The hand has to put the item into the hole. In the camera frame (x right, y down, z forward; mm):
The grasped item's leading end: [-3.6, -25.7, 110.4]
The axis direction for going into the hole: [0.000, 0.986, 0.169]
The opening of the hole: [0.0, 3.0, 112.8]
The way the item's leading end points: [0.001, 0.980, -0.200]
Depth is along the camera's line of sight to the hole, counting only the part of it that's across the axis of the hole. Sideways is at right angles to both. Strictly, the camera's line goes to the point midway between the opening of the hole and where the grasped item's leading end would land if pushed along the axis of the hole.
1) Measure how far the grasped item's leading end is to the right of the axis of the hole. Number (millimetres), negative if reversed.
-3.5
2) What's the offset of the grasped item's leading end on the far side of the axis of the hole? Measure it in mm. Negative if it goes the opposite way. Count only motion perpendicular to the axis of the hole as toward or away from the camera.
2.5
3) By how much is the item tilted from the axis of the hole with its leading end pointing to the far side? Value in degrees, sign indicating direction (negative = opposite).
-21
